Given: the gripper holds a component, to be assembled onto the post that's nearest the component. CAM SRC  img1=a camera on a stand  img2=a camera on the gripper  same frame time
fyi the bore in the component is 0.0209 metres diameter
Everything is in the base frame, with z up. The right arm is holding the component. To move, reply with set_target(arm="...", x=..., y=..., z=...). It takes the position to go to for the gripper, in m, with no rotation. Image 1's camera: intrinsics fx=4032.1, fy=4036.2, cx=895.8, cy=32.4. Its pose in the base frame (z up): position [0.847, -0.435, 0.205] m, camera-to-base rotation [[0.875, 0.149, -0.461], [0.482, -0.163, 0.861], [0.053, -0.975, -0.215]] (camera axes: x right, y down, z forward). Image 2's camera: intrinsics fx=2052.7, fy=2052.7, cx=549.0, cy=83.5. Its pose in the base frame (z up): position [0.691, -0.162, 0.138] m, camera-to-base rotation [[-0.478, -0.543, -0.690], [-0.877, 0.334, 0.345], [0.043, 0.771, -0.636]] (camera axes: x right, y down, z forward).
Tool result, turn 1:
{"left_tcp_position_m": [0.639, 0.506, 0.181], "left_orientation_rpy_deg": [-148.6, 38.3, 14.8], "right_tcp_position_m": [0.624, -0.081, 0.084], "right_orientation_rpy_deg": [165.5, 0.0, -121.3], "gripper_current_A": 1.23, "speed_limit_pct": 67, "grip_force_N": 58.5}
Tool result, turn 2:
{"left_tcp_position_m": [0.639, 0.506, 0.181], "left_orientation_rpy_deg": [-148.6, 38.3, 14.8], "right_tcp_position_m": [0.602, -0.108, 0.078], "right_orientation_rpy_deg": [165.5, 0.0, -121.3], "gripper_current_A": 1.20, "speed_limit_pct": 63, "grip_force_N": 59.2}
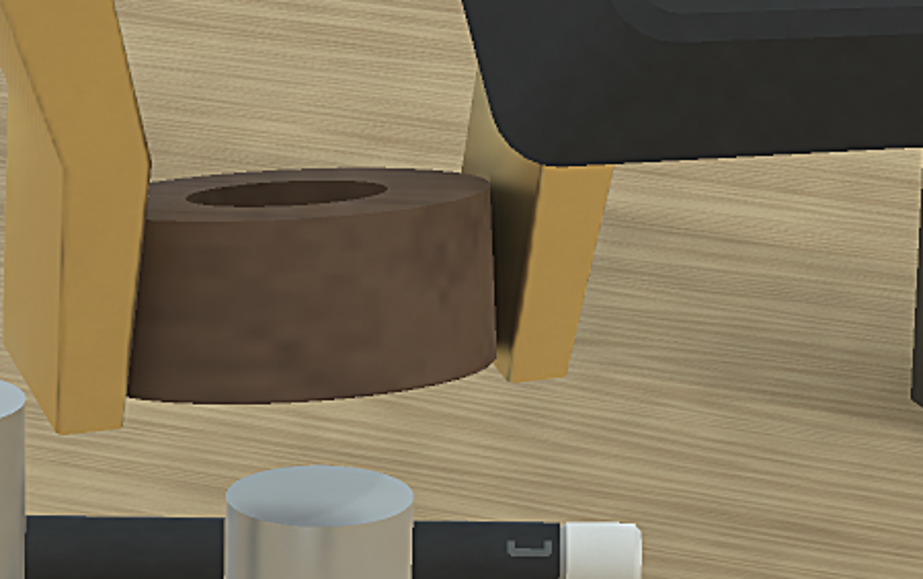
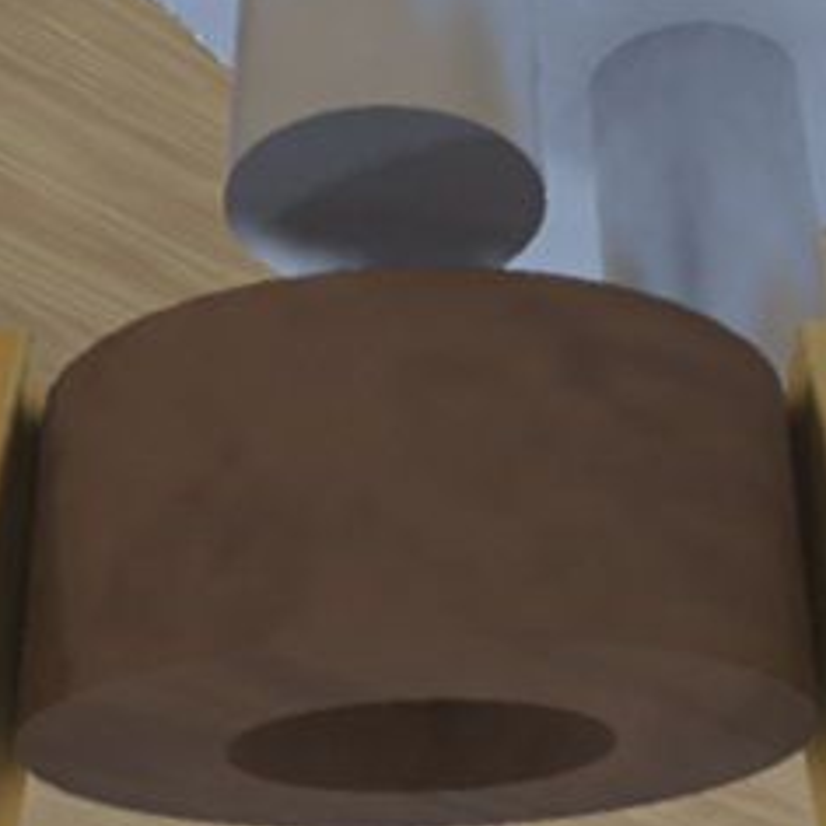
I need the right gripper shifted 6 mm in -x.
set_target(arm="right", x=0.596, y=-0.108, z=0.078)

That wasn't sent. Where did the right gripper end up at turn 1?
[0.624, -0.081, 0.084]

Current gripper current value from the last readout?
1.20 A

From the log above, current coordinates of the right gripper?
[0.602, -0.108, 0.078]

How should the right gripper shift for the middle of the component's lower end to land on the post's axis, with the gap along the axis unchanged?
set_target(arm="right", x=0.606, y=-0.108, z=0.078)
